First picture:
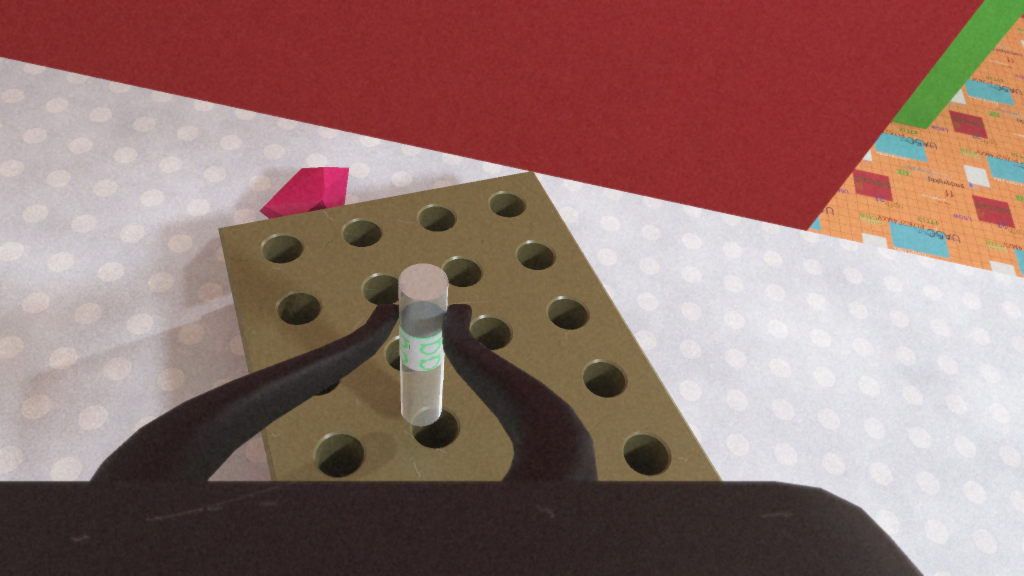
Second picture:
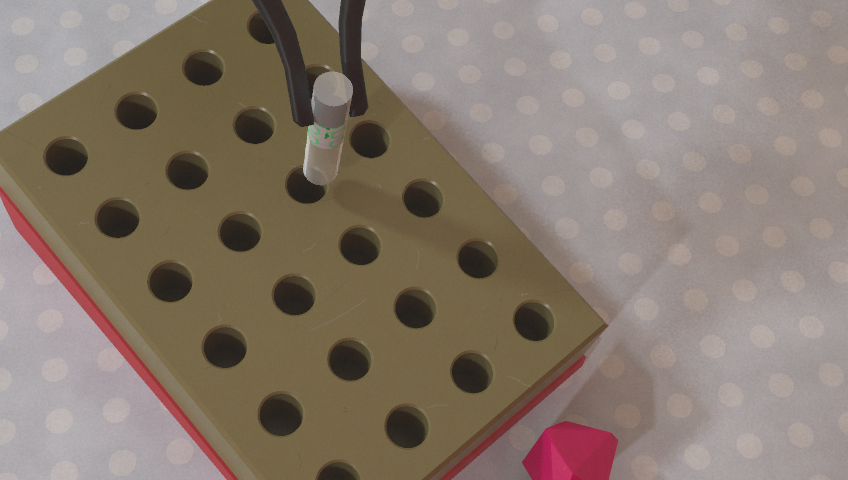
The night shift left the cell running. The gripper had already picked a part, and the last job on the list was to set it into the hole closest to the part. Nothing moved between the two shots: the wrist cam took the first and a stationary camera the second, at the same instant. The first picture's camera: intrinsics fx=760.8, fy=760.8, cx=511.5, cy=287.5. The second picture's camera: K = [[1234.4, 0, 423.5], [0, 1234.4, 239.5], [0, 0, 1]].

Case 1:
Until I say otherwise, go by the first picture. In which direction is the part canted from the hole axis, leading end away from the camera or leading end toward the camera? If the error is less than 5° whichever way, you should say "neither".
neither
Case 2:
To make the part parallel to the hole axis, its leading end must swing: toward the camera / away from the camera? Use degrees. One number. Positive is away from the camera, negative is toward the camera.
0
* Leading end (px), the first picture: (421, 410)
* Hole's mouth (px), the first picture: (435, 426)
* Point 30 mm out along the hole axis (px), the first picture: (437, 368)
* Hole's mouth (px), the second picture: (307, 184)
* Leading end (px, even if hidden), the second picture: (320, 170)
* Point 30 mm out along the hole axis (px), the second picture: (312, 145)
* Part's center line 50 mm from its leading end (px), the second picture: (331, 99)
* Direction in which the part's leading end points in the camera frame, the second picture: [-0.14, 0.38, 0.91]
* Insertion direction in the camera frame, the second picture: [-0.14, 0.38, 0.91]
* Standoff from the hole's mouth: 8.5 mm
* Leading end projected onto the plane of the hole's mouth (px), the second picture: (318, 181)
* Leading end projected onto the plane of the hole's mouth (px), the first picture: (420, 425)
